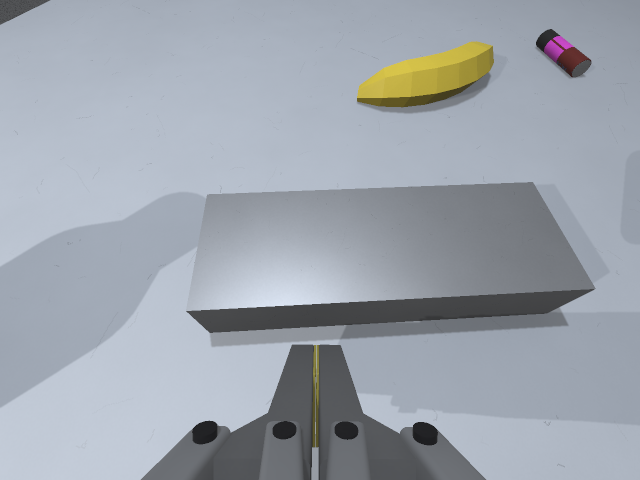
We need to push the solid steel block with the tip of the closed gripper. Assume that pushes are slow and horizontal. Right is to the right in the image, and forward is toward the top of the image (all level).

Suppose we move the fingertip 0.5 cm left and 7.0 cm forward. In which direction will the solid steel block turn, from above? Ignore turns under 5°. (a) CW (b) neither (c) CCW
a

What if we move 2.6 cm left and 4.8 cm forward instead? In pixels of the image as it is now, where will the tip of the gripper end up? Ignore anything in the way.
[257, 257]
